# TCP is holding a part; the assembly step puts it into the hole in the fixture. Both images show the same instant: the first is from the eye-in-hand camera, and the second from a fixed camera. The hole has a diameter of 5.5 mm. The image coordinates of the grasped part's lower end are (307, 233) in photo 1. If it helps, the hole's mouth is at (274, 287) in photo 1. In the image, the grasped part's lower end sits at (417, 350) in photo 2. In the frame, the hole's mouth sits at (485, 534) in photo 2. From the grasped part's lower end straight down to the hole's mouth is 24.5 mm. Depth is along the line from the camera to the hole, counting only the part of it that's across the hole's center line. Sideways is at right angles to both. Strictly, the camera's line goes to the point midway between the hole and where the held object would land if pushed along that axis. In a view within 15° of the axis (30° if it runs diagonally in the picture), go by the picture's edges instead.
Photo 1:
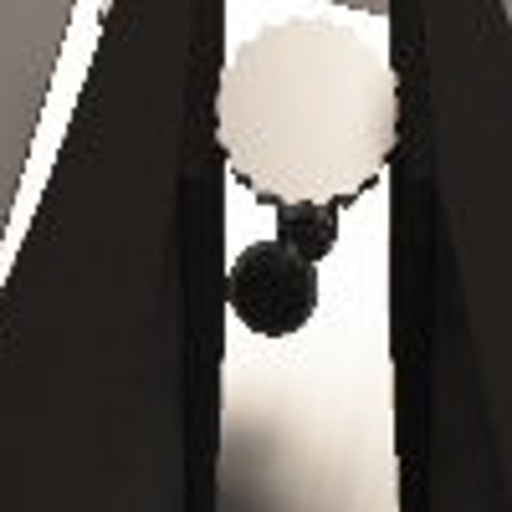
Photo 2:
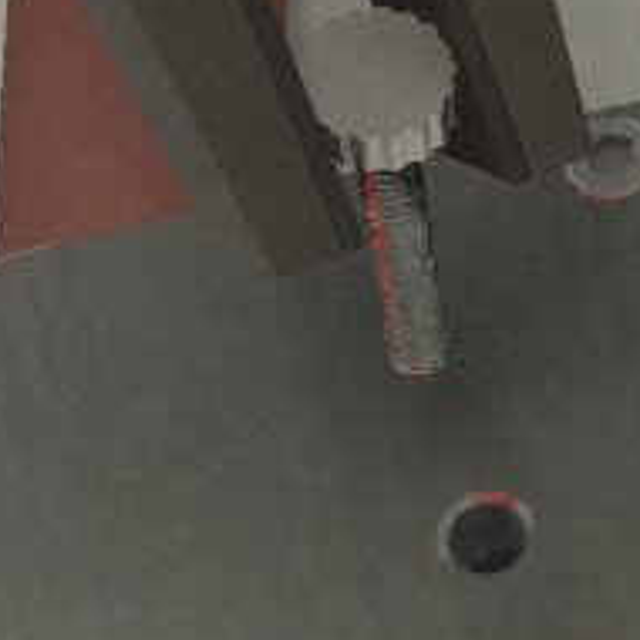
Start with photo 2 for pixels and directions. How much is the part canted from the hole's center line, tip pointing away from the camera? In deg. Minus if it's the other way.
-1
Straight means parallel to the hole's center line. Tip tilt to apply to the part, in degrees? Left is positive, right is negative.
-7°
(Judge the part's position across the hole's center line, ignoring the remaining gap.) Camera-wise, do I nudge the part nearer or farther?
nearer
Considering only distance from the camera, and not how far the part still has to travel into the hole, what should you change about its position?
Move it closer to the camera
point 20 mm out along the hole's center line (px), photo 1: (306, 229)
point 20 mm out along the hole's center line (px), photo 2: (431, 399)
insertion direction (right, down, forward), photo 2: [-0.01, 0.44, 0.90]
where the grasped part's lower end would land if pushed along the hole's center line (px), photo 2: (484, 518)
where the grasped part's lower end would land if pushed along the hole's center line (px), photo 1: (267, 303)
